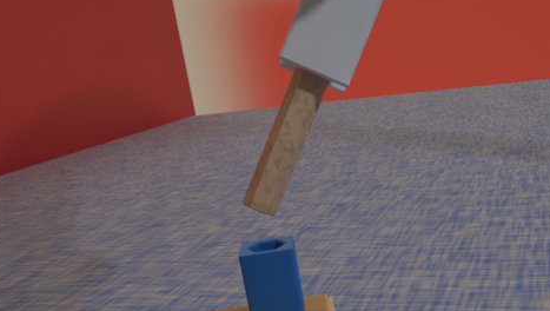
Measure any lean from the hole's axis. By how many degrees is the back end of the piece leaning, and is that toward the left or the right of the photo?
32°, toward the right.
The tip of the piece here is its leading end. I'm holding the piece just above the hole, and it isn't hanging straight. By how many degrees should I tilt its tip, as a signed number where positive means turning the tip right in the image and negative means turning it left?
32°
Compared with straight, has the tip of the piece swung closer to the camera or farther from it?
closer
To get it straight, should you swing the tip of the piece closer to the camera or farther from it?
farther
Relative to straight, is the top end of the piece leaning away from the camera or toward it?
It leans 8 degrees away from the camera.
